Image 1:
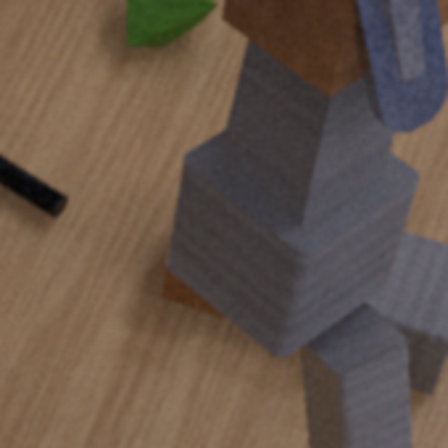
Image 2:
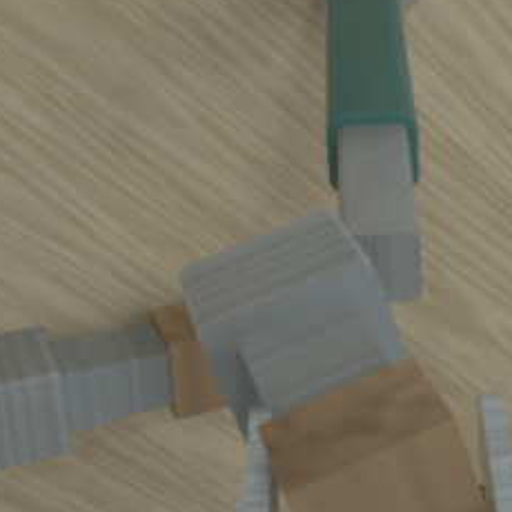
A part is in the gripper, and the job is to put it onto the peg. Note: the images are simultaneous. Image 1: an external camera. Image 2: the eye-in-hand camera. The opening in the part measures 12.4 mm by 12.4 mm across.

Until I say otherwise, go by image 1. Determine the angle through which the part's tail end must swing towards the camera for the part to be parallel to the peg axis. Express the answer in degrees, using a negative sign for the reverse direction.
-9
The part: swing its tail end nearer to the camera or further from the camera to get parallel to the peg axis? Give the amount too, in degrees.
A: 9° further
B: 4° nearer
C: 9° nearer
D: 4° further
A
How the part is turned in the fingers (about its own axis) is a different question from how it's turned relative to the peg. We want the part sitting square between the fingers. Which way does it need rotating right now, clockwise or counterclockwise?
It needs rotating clockwise, by 16°.
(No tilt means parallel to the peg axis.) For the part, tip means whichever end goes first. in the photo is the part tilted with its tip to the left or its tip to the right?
left
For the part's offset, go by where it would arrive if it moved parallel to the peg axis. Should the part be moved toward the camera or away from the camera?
toward the camera
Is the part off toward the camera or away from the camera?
away from the camera
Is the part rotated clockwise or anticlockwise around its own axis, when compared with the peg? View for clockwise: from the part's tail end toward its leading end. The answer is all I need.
anticlockwise
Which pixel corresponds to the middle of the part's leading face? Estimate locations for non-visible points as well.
x=276, y=274
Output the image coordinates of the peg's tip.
x=352, y=337
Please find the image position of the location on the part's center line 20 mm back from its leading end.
x=300, y=173
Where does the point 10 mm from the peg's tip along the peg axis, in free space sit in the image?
x=348, y=281
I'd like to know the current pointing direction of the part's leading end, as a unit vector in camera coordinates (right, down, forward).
[-0.03, 0.63, 0.78]
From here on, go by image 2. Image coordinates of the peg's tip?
x=380, y=269
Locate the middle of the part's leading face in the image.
x=282, y=306
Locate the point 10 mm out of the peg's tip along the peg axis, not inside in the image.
x=383, y=305
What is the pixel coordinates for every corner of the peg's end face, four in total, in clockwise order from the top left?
x=338, y=236, x=419, y=232, x=422, y=301, x=342, y=305
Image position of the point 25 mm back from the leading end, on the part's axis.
x=323, y=384
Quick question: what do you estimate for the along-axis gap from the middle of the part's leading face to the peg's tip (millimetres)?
3.7
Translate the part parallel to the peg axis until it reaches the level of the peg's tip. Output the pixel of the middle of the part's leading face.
x=283, y=293
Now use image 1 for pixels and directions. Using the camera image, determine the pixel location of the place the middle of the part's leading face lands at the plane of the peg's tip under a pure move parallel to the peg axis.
x=278, y=294
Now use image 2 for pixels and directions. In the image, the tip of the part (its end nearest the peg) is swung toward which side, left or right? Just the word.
left
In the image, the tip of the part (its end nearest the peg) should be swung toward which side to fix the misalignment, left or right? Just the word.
right
